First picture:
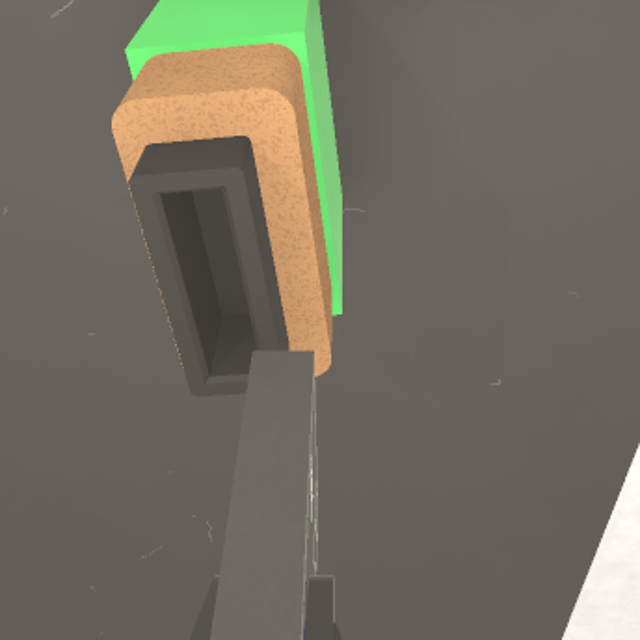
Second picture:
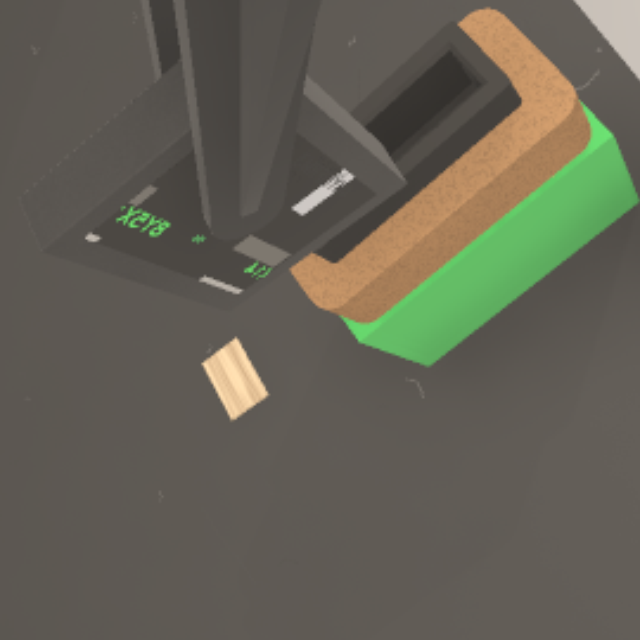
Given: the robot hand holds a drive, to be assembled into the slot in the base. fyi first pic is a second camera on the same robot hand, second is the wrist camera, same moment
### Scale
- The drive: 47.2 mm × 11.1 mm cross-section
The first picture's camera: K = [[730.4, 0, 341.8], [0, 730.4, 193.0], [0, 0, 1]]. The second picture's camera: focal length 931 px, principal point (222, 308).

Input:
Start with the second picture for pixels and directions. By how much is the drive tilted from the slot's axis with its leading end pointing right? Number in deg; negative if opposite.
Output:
0

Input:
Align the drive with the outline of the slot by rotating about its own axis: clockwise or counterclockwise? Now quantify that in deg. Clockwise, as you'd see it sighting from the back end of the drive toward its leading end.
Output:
6 degrees counterclockwise

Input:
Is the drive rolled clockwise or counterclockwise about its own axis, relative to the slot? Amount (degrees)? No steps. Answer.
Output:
6 degrees clockwise

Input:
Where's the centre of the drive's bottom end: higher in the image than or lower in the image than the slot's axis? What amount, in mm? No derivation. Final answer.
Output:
24.0 mm lower

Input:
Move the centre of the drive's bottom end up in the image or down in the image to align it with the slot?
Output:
up

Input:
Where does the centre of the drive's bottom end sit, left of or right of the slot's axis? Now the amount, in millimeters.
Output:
12.0 mm left

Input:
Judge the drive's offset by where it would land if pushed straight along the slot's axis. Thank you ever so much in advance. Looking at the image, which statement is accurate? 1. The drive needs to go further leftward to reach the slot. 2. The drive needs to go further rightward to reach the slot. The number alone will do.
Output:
2

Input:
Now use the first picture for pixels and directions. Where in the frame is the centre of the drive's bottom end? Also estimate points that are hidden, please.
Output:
(288, 437)

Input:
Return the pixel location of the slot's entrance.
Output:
(214, 294)

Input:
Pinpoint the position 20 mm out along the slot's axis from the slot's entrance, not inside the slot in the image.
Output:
(198, 365)

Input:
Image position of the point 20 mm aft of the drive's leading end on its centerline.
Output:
(281, 529)

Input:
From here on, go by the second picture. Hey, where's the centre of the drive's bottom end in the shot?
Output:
(303, 230)

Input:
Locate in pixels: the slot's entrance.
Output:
(381, 139)

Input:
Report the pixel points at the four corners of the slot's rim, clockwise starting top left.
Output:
(290, 191), (448, 47), (481, 82), (316, 226)

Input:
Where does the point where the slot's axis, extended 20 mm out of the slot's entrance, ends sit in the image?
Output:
(349, 109)

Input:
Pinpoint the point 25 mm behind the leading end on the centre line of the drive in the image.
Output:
(249, 200)

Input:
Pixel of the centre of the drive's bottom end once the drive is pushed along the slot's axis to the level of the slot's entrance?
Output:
(334, 247)

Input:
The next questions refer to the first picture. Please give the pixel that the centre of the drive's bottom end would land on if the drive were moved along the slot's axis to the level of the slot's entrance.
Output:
(293, 372)

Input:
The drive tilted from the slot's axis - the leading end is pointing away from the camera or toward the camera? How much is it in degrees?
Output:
0 degrees
